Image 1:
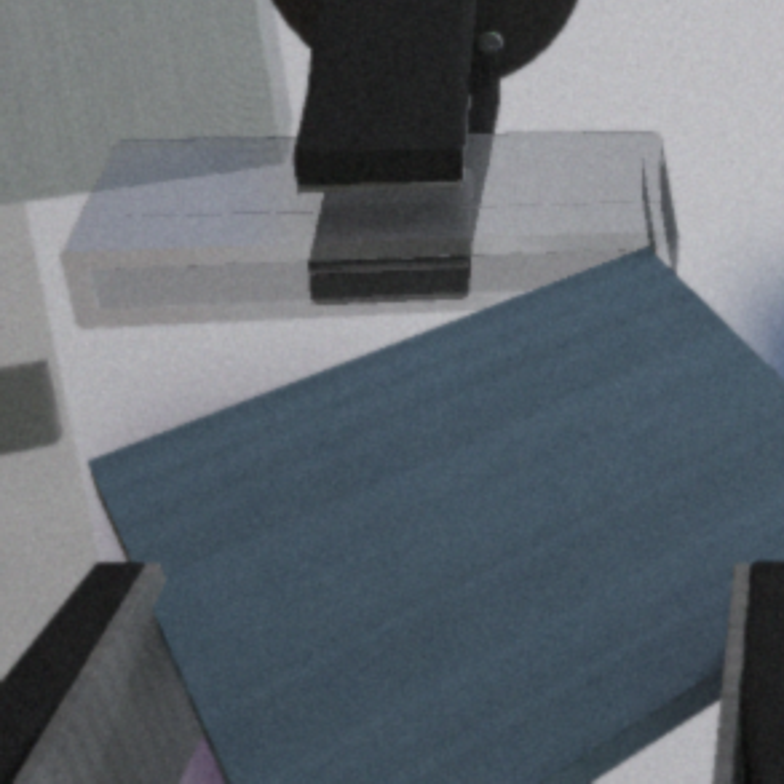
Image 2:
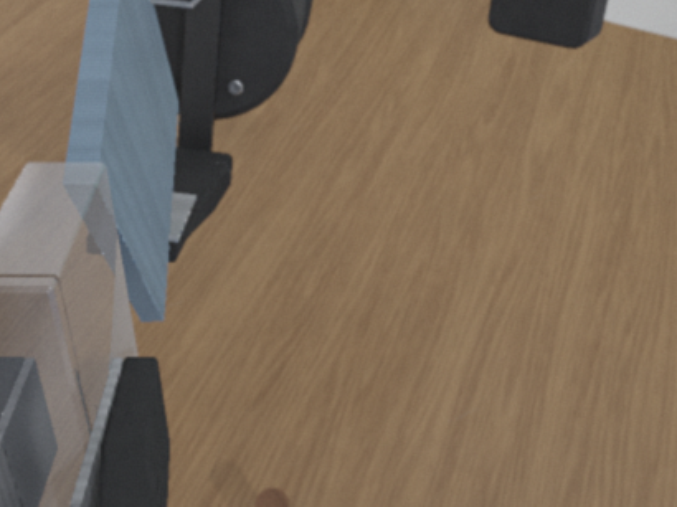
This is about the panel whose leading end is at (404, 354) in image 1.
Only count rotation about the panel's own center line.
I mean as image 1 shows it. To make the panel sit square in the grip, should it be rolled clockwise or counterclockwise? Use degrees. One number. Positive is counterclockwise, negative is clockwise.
+9
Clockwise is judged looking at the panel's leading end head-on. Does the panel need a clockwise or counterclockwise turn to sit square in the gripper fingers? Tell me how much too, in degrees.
9° clockwise
